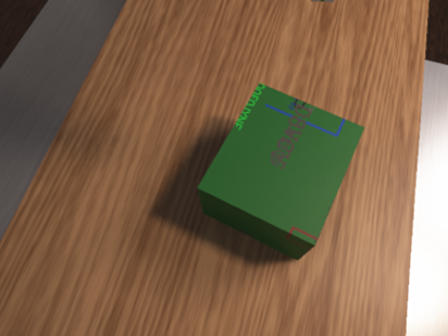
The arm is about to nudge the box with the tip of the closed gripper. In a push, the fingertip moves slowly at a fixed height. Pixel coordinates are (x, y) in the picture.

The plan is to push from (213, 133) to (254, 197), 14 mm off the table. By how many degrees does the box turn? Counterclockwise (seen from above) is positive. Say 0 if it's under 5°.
21
